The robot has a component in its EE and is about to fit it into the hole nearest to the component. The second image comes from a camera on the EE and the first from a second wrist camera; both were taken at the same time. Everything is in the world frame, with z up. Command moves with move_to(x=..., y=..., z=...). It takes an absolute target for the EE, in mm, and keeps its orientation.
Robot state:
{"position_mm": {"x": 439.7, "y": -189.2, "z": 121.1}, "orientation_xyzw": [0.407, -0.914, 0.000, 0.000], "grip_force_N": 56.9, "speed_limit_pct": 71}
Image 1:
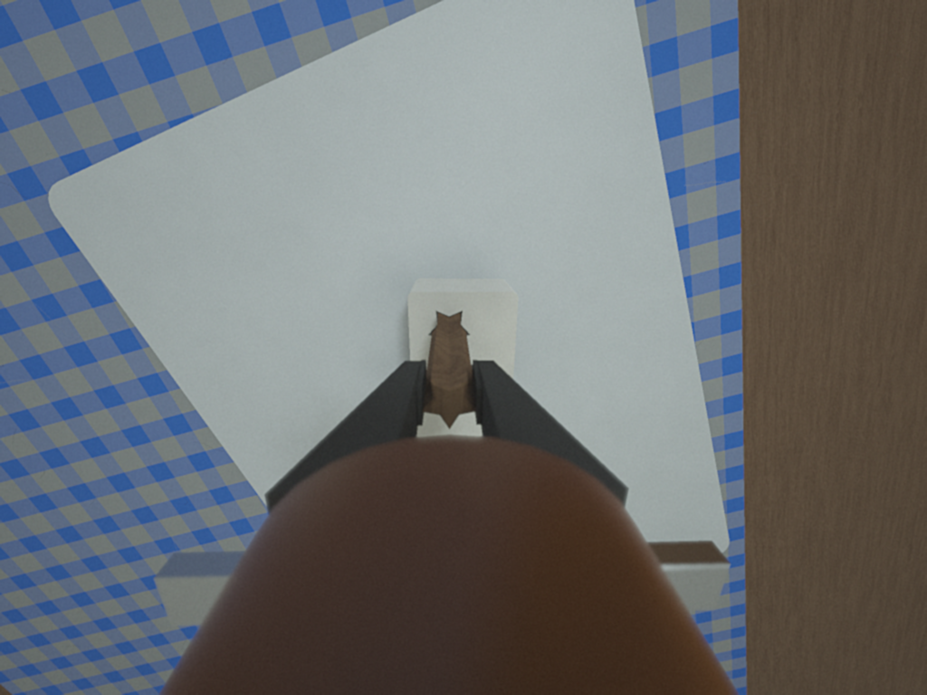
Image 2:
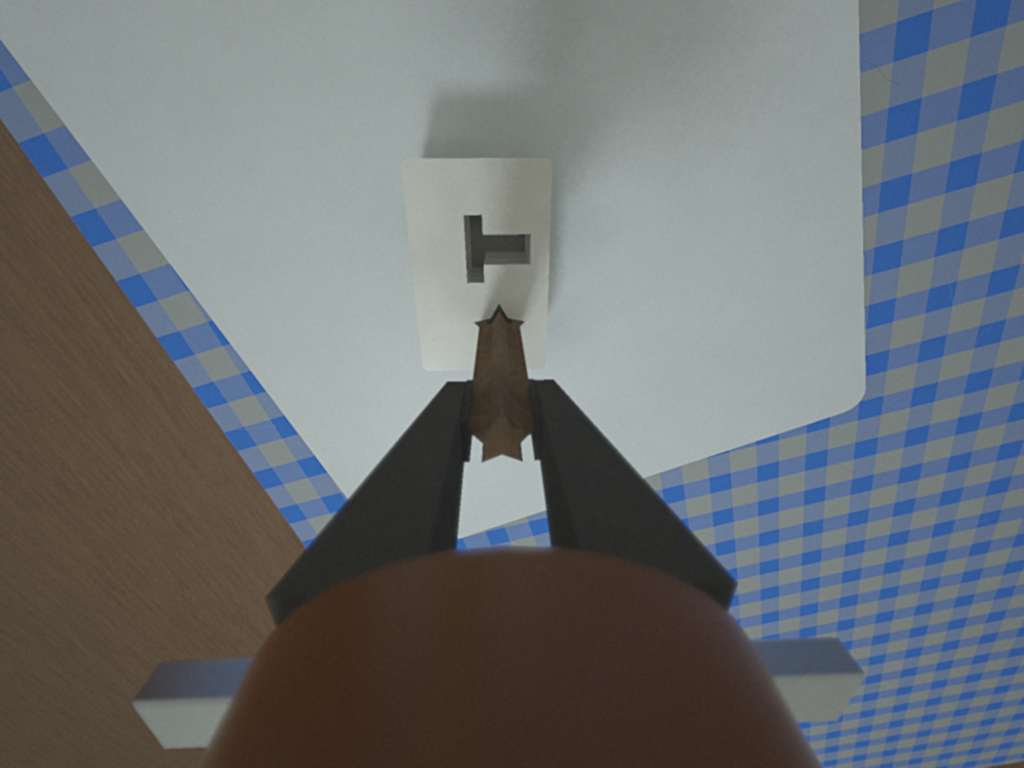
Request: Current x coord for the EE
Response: 439.7 mm
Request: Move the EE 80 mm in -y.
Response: move_to(x=439.7, y=-269.2, z=121.1)
